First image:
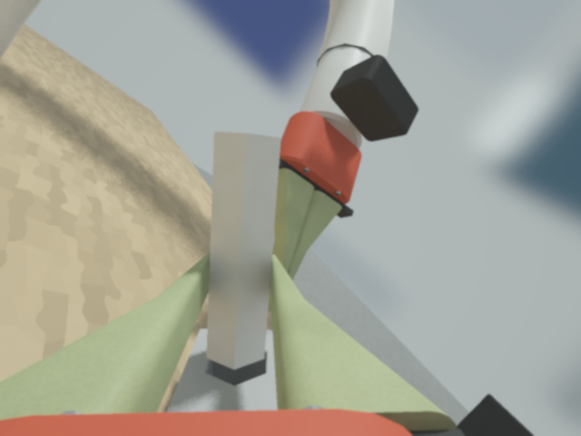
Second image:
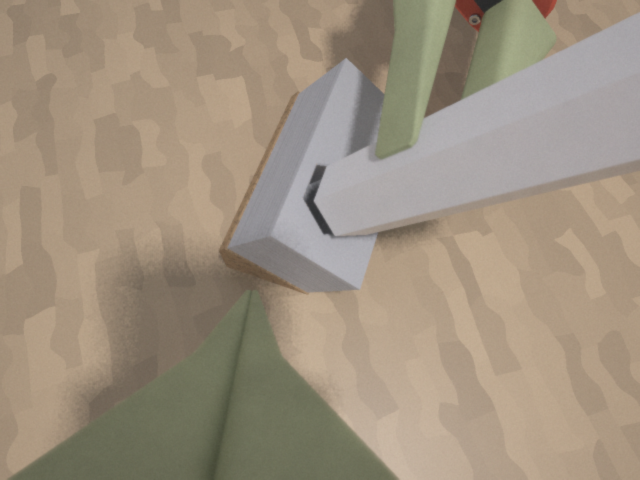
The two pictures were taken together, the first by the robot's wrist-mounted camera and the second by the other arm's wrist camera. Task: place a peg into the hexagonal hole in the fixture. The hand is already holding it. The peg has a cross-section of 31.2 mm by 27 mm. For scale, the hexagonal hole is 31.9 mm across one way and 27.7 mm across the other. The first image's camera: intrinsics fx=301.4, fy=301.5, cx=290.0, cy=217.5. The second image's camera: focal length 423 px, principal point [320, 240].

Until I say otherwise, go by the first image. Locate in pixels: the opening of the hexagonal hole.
[238, 361]

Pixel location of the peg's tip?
[237, 348]

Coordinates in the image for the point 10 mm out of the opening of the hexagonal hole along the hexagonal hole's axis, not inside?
[238, 342]

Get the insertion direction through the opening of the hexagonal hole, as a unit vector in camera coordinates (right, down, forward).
[-0.06, 0.98, 0.19]

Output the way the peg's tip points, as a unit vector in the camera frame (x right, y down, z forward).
[-0.08, 0.98, 0.19]

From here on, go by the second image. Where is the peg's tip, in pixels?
[346, 201]

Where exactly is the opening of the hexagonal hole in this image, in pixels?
[337, 199]

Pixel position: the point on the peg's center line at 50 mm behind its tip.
[451, 164]

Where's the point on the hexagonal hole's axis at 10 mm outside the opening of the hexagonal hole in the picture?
[353, 194]

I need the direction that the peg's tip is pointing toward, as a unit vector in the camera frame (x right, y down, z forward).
[-0.56, 0.14, 0.81]

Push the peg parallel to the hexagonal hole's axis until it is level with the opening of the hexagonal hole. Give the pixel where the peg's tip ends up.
[337, 204]

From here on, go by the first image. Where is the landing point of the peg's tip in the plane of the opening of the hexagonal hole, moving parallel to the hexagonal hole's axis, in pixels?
[236, 358]

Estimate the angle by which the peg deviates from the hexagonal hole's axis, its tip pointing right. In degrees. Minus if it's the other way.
-1.4

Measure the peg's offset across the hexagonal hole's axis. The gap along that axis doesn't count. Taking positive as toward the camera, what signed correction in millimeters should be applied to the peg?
+2 mm

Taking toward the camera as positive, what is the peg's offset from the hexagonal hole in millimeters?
-2 mm

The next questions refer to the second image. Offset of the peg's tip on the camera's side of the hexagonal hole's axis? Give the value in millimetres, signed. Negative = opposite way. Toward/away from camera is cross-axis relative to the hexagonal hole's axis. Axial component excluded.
1
